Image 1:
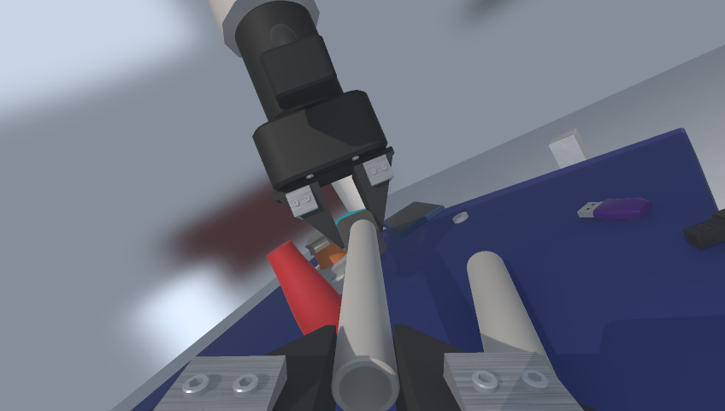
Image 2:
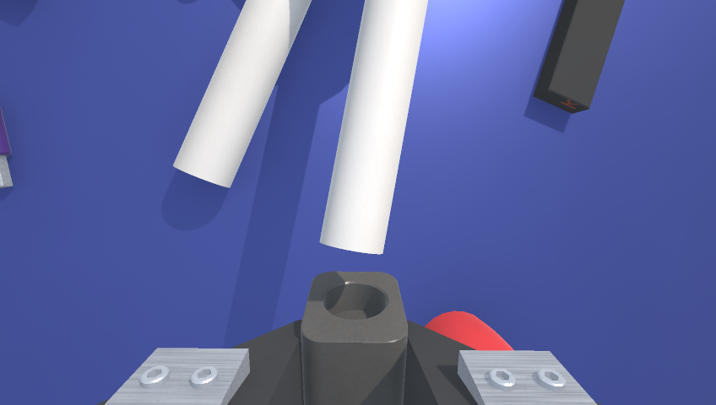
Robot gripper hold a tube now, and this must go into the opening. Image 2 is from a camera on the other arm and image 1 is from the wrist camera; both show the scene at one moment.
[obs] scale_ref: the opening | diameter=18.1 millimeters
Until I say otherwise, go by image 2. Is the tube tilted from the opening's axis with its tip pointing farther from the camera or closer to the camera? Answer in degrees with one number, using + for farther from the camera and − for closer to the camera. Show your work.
If it were straight, the tube would be seen about 66° from end-on
It's seen about 84° from end-on
Its rear end leans 84 - 66 = 18° farther from the camera, so its tip points closer to the camera
Final answer: -18
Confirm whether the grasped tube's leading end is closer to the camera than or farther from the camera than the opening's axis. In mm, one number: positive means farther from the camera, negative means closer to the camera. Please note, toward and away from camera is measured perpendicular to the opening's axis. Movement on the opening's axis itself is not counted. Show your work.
Tip at (351, 247), opening at (355, 298)
Gap along the axis ≈ 16.8 mm
Pushed straight in, it lands at (350, 303)
Its miss has a component of 4.8 px closer to the camera
Scale that way ≈ 2.04 px/mm
Offset = 4.8 / 2.04 = 2.4 mm
Final answer: -2.4
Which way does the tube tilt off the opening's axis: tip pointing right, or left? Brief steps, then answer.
Tip at (351, 247)
50 mm back along its center line: (384, 63)
If it were straight, that would be at (352, 37)
The difference has a component of 35.3 px right
At about 4.1 px/mm, that's 35.3 / 4.1 = 8.6 mm
Its rear end leans asin(8.6 / 50) = 10° that way, so its tip points left
Final answer: Left
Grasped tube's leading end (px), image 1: (363, 232)
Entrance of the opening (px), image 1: (361, 237)
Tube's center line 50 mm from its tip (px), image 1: (363, 261)
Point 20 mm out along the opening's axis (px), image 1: (363, 236)
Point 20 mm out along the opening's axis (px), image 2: (355, 232)
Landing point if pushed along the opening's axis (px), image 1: (362, 234)
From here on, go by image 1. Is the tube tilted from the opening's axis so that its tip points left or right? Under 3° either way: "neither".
neither
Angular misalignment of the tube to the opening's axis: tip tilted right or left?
Right
